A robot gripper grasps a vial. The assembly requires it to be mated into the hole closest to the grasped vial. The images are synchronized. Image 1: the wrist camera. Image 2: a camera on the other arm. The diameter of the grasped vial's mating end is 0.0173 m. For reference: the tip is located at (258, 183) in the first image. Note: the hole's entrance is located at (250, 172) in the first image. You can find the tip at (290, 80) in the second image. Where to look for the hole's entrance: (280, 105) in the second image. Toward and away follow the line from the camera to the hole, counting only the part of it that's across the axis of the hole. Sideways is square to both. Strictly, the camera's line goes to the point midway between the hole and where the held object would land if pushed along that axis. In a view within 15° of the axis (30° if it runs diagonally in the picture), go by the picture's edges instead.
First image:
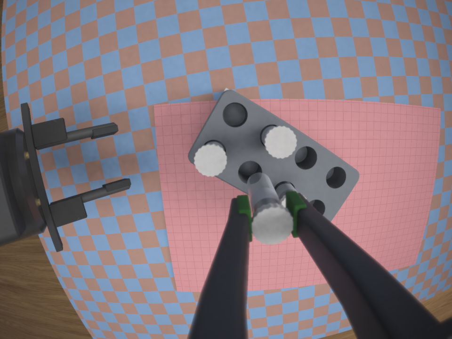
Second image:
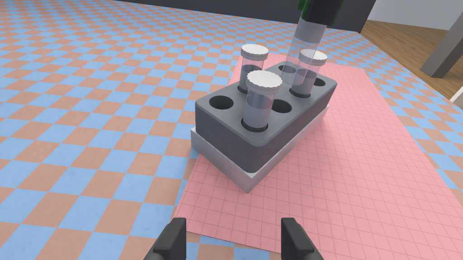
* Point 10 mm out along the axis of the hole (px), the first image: (251, 175)
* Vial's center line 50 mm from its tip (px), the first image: (268, 214)
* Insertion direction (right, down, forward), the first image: [0.01, -0.23, 0.97]
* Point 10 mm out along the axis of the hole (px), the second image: (283, 95)
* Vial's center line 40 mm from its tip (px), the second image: (312, 24)
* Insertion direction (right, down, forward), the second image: [-0.10, 0.75, 0.65]
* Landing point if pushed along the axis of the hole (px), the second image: (283, 103)
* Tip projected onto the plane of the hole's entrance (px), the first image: (255, 175)

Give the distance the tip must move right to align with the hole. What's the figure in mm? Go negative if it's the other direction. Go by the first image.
-3.4

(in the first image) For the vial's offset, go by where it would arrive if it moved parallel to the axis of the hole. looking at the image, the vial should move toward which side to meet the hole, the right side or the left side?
the left side

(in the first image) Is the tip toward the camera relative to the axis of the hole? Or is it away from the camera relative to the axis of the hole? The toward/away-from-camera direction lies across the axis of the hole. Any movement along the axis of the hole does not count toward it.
Away

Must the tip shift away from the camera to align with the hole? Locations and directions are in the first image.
No

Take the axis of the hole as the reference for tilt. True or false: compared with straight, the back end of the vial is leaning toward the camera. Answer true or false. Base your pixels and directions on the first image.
false

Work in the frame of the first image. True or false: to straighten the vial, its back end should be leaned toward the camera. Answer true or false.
true
